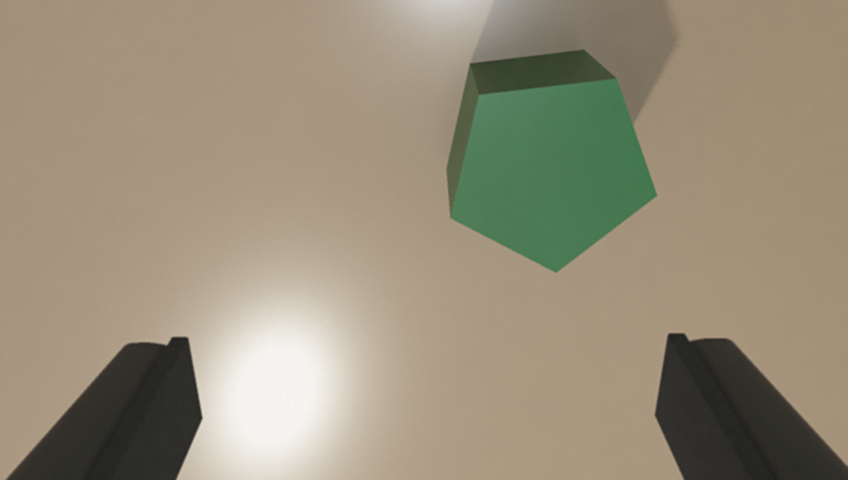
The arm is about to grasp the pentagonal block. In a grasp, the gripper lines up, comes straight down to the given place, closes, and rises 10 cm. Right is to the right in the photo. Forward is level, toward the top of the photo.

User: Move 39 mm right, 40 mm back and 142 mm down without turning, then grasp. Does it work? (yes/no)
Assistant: no

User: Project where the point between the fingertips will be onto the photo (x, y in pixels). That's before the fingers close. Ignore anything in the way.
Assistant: (544, 217)

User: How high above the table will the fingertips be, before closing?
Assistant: 2 mm

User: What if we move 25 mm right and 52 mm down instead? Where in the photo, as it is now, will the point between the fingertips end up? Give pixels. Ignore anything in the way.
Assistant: (557, 212)

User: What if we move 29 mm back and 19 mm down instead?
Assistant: (427, 452)
